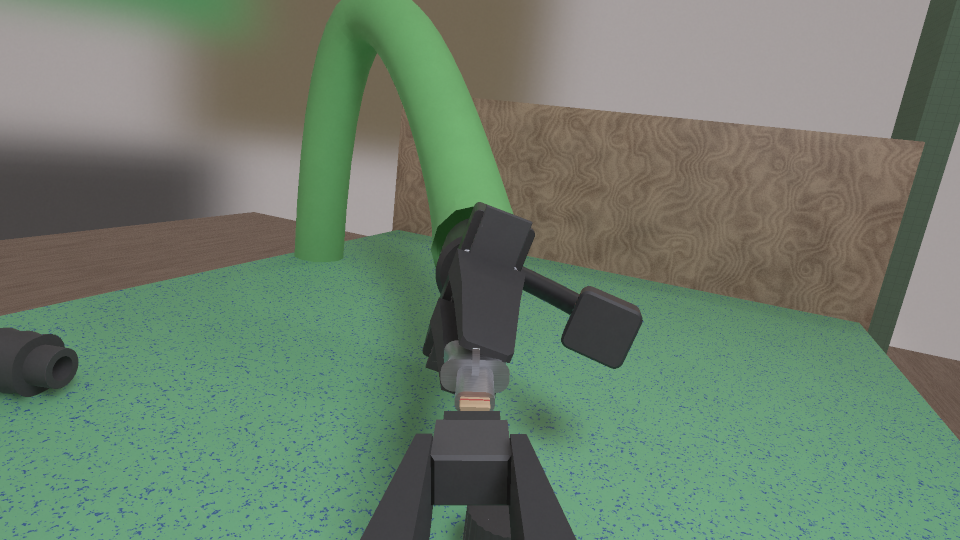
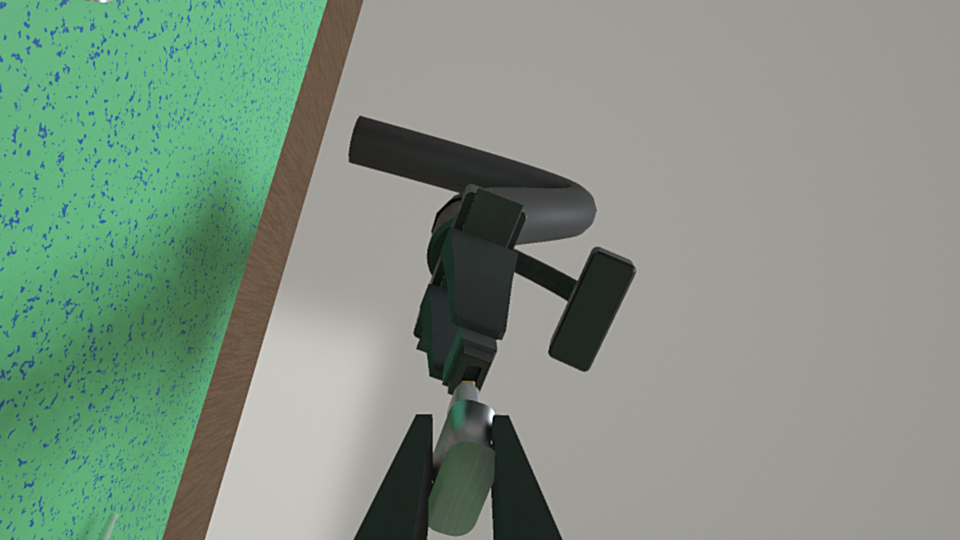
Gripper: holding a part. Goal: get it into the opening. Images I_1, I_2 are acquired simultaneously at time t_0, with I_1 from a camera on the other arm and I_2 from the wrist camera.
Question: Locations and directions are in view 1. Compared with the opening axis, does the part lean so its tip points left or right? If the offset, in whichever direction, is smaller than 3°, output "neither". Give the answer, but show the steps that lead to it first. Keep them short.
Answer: Tip at (474, 412)
30 mm back along its center line: (475, 369)
If it were straight, that would be at (475, 369)
The difference has a component of 0.0 px right
At about 3.08 px/mm, that's 0.0 / 3.08 = 0.0 mm
Its back end leans asin(0.0 / 30) = 0° that way
Answer: neither

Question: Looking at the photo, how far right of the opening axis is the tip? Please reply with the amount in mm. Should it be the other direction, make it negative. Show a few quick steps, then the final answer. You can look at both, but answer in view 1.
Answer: Tip at (474, 412), opening at (471, 426)
Gap along the axis ≈ 11.3 mm
Pushed straight in, it lands at (474, 433)
Its miss has a component of 2.6 px right
Scale that way ≈ 3.97 px/mm
Offset = 2.6 / 3.97 = 0.7 mm
Answer: 0.7

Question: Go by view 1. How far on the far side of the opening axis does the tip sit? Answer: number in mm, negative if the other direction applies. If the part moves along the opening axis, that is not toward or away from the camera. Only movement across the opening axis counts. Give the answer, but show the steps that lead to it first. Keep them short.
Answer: View 1: tip at (474, 412), opening at (471, 426)
View 2: tip at (463, 392), opening at (469, 379)
Let g be the gap along the axis, d the offset away from view 1's camera, and s the offset to the right in view 1
s ≈ 0.7 mm
In view 1 it looks 3.6 mm out along the axis: 0.47 g - 0.88 d = 3.6
In view 2 it looks -1.6 mm across the axis (right is positive): -0.94 d + 0.35 s = -1.6
Solving: g = 11.3 mm, d = 2.0 mm
Answer: 2.0
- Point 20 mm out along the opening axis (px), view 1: (472, 392)
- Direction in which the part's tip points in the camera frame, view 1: [0.00, 0.21, -0.98]
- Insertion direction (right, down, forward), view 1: [0.00, 0.21, -0.98]
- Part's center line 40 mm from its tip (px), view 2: (461, 483)
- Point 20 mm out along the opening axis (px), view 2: (469, 412)
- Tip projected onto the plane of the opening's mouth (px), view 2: (464, 375)

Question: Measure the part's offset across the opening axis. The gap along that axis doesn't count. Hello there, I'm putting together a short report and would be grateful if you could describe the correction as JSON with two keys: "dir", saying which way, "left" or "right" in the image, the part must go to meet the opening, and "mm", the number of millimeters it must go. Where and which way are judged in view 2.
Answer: {"dir": "right", "mm": 1.7}

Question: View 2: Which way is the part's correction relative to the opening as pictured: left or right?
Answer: Right
